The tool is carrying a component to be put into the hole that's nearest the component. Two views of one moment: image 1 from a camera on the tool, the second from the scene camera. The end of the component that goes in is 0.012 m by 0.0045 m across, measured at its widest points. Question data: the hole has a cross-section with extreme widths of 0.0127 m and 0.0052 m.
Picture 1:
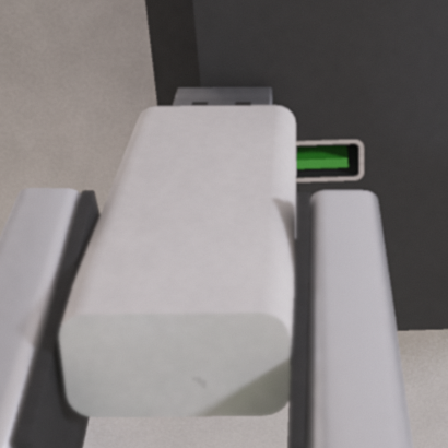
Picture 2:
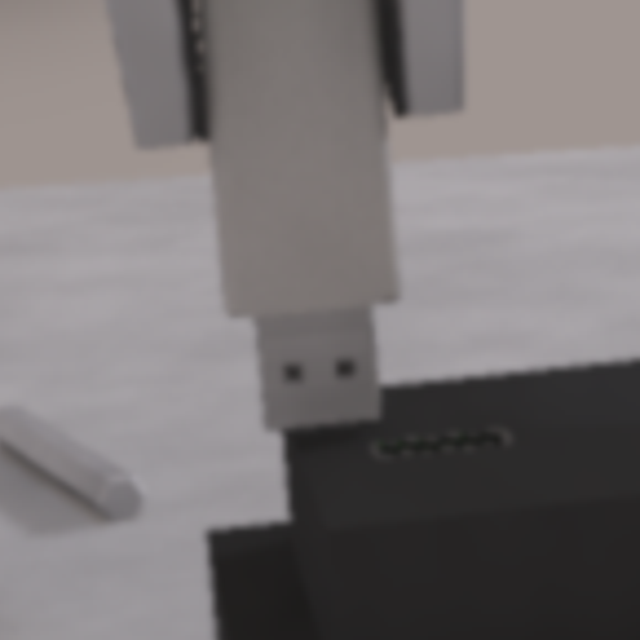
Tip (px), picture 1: [225, 103]
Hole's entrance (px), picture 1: [312, 161]
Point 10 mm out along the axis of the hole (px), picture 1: [313, 202]
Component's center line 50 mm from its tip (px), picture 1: [178, 355]
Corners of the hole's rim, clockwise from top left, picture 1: [263, 146], [359, 142], [359, 176], [265, 179]
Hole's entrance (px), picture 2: [440, 443]
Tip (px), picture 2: [323, 423]
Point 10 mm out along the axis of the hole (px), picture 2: [432, 345]
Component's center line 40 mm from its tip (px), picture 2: [289, 33]
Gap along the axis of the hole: 0.1 cm
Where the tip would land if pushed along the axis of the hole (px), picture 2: [324, 435]
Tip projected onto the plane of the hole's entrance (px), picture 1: [226, 98]
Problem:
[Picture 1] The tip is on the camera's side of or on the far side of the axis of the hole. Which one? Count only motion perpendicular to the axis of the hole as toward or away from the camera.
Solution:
Camera's side
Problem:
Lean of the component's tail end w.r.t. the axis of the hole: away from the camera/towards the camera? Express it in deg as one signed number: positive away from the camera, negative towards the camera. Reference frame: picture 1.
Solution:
-4
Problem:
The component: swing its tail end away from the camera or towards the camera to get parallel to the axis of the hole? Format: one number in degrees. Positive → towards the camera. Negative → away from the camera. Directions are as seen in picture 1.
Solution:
-4
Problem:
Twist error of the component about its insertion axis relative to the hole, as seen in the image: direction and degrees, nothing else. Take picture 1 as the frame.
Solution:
clockwise 2°
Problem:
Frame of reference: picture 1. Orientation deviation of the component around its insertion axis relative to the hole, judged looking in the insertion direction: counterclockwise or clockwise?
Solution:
clockwise
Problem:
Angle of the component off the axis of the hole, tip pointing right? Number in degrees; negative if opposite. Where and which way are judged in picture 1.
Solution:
0
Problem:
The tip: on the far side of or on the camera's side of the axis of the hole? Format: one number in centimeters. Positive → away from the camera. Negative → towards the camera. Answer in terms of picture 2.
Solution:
0.9
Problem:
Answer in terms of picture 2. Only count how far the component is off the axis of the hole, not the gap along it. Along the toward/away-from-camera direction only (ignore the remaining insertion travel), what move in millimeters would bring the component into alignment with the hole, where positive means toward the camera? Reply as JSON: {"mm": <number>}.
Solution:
{"mm": 9}
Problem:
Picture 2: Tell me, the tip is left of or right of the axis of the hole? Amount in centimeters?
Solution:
Left, 1.2 cm
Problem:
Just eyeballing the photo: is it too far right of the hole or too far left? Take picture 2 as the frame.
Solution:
It's too far left.
